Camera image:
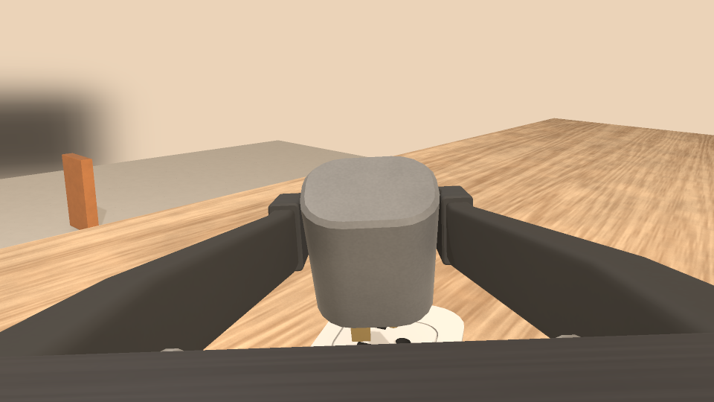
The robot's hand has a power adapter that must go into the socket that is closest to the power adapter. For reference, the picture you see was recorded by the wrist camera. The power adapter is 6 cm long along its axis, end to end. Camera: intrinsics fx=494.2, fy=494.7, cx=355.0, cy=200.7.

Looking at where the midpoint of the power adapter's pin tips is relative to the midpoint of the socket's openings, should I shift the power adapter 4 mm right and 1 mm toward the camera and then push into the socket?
No. Swing the power adapter's top 4 degrees right and 24 degrees away from the camera, pivoting on its lower end. Roll it 17 degrees clockwise, as seen from its top. Then make that move, and slide it straight in.
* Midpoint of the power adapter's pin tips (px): (376,323)
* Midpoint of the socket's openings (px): (386,338)
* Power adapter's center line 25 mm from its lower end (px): (373,275)
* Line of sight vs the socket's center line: 59 degrees
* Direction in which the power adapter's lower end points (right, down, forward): [0.06, 0.76, 0.64]
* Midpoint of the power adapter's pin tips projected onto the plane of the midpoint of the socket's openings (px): (375,336)
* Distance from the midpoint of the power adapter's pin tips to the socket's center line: 4 mm
